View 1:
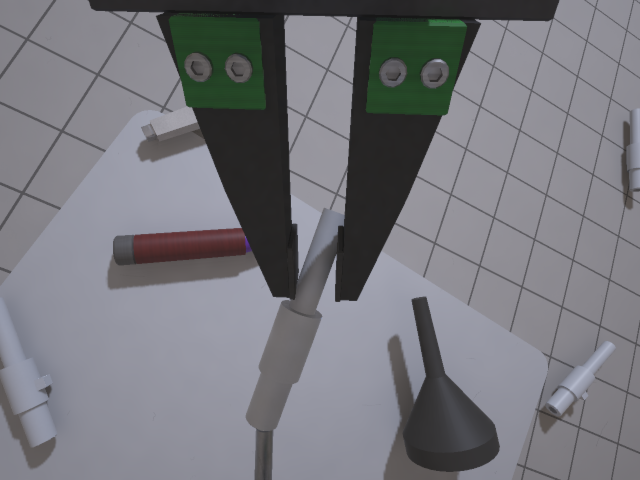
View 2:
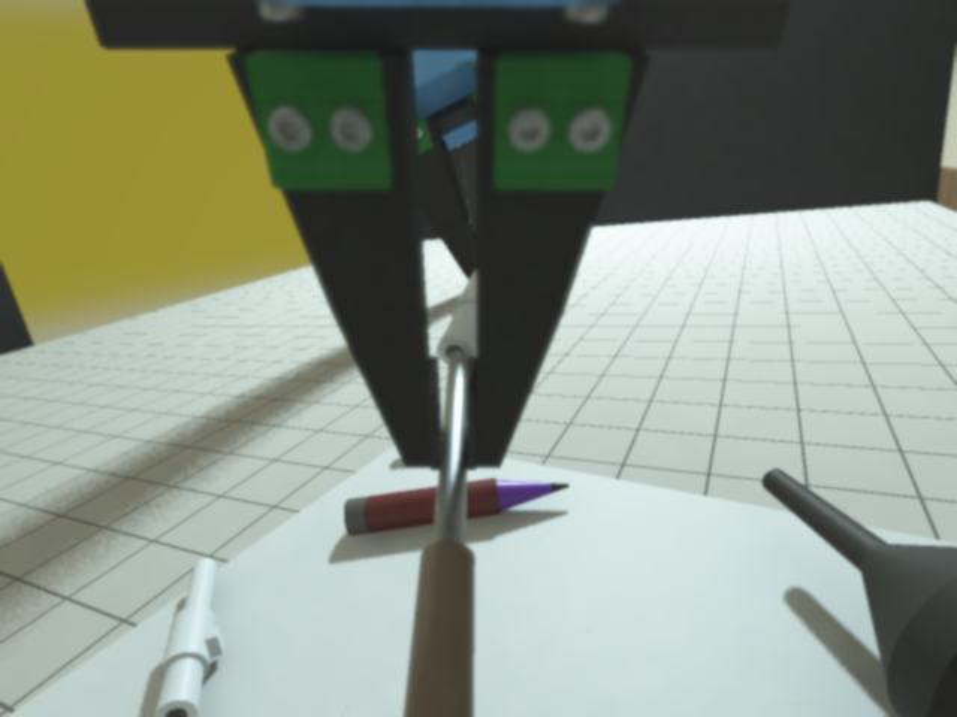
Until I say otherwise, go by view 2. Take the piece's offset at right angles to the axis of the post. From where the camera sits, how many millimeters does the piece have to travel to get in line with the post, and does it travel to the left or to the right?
1.2 mm, to the right

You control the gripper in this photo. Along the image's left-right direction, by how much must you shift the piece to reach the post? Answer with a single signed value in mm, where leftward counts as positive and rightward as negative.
-1.2 mm

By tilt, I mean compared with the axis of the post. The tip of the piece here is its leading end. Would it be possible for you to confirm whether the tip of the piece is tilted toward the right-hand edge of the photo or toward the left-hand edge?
It is tilted toward the left-hand edge.

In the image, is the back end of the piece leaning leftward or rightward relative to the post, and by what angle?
Rightward, 15.5°

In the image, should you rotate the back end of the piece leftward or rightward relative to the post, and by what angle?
Leftward, 15.5°

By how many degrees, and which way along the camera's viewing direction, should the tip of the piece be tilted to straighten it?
8.2° toward the camera

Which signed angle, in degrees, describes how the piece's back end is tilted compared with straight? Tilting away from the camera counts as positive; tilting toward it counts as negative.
-8.2°

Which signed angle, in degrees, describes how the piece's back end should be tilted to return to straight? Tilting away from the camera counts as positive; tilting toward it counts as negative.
+8.2°
